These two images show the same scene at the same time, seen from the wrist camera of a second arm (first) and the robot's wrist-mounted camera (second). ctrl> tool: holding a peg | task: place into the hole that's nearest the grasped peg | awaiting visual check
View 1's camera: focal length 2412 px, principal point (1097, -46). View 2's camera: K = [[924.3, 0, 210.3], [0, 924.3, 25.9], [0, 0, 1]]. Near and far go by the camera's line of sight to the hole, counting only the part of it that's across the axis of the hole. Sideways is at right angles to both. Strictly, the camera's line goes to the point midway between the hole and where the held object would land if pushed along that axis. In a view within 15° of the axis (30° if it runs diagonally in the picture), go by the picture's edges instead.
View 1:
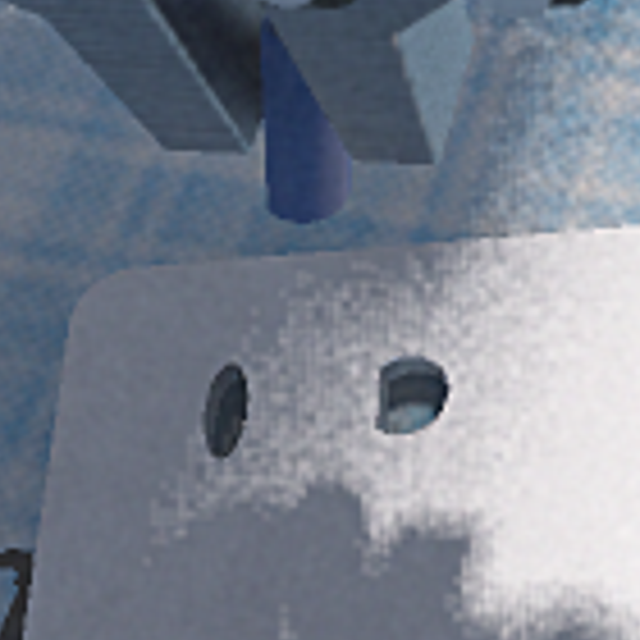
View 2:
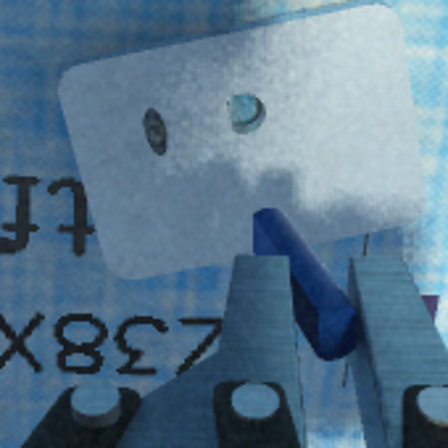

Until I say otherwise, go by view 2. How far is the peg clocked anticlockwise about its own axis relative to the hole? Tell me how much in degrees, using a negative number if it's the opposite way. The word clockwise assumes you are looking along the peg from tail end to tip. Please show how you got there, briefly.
Across its tip, its midline runs from (247, 233) to (285, 228)
Matched to the hole, that would run from (248, 237) to (285, 224)
So it's rolled about 12° clockwise
Final answer: -12

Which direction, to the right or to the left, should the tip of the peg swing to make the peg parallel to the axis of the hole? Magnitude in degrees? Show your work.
Tip at (266, 230)
20 mm back along its center line: (319, 309)
If it were straight, that would be at (285, 321)
The difference has a component of 36.0 px to the right
At about 8.34 px/mm, that's 36.0 / 8.34 = 4.3 mm
Its tail end leans asin(4.3 / 20) = 12° that way, so its tip points to the left
Final answer: Right, 12 deg
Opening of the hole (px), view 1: (404, 394)
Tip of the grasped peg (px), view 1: (304, 184)
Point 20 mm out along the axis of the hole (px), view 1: (357, 292)
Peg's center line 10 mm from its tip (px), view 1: (303, 115)
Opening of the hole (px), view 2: (243, 114)
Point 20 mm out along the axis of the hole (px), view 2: (254, 167)
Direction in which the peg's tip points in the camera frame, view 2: [-0.26, -0.27, 0.93]
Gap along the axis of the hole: 38.4 mm
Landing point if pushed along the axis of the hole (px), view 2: (242, 114)
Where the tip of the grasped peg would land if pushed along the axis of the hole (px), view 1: (403, 394)
